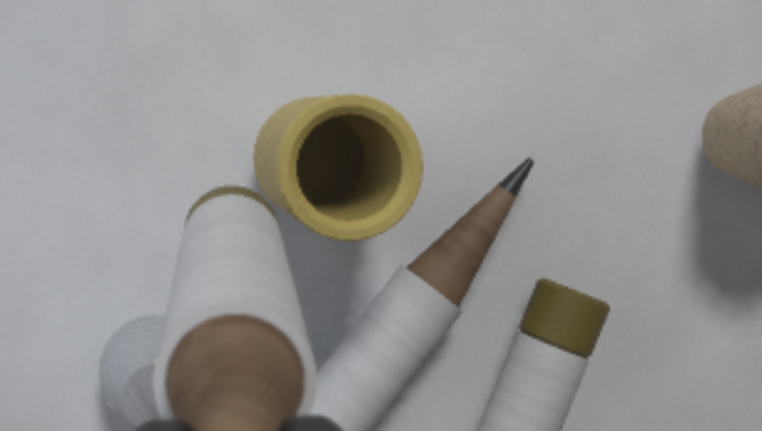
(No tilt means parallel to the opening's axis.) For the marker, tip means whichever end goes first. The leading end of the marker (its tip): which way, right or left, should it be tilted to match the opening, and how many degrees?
Left, 4°
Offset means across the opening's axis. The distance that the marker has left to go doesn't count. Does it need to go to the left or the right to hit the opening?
right
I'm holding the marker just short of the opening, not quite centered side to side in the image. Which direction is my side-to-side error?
Leftward.
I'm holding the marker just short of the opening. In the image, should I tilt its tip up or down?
Down
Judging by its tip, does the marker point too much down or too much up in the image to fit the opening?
up
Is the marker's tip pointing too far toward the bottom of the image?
No
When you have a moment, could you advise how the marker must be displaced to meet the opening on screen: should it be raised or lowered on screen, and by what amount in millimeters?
Raised, 11.7 mm
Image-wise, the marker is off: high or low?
Low
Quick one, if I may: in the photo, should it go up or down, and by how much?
Up, 11.7 mm
